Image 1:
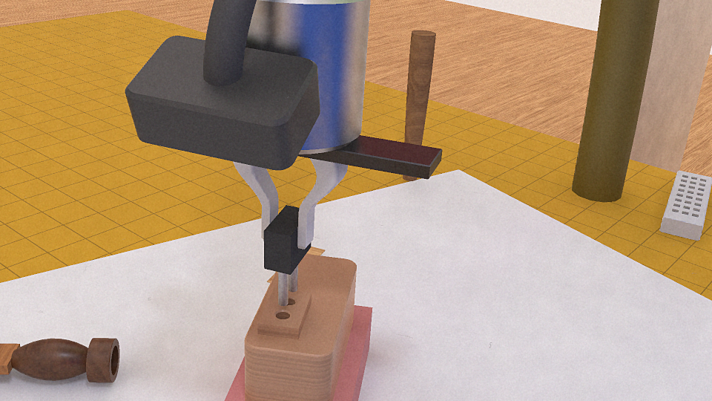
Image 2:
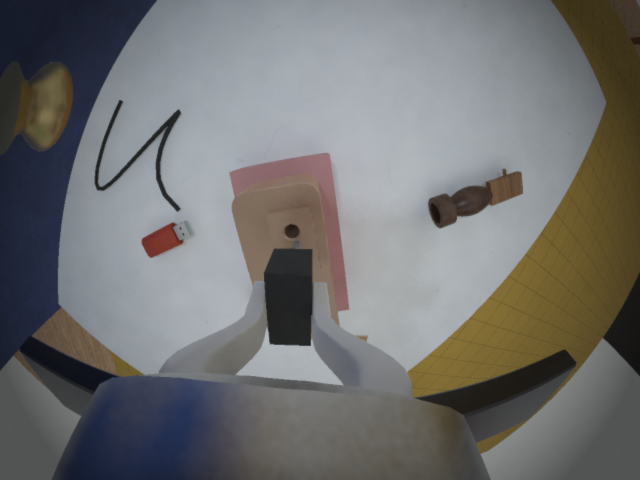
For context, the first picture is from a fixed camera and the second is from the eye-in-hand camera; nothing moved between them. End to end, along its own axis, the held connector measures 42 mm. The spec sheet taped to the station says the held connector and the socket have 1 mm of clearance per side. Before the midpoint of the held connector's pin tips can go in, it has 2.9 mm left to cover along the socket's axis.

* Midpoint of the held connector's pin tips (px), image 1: (288, 296)
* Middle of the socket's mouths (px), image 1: (285, 307)
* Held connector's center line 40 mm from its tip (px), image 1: (288, 224)
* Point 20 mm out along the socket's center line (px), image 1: (286, 271)
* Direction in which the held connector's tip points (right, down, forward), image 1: [-0.05, 0.87, 0.49]
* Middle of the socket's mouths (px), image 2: (294, 244)
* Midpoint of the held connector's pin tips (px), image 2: (296, 258)
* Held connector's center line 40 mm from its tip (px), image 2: (289, 309)
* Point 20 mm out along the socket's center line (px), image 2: (291, 265)
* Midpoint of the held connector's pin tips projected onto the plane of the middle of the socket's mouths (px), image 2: (297, 255)
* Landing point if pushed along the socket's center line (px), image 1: (287, 301)
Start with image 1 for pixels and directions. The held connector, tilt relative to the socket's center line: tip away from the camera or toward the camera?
Away
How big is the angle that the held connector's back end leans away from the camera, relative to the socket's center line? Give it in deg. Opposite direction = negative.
-3.8
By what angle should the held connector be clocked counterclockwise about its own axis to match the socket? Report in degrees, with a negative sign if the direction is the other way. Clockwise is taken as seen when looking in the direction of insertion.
+10.4
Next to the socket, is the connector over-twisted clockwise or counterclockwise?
clockwise
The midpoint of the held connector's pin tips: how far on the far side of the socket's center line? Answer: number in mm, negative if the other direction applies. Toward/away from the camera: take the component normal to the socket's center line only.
+5.5
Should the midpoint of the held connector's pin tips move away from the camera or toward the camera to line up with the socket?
Toward
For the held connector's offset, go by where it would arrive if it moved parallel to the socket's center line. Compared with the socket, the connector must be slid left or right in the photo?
Left
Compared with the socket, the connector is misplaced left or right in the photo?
Right
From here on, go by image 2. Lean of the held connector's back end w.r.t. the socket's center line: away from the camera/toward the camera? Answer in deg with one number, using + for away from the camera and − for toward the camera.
-3.8
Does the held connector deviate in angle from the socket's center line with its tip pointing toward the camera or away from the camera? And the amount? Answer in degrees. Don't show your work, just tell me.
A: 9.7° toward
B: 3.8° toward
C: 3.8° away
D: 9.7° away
C
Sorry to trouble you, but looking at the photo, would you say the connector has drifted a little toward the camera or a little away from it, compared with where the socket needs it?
away
